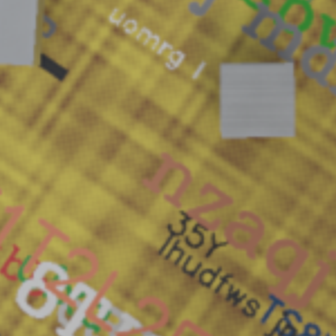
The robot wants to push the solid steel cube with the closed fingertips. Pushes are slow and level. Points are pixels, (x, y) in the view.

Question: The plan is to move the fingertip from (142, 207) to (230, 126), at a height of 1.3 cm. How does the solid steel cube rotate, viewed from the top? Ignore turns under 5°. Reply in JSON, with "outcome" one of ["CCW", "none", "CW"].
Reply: {"outcome": "none"}
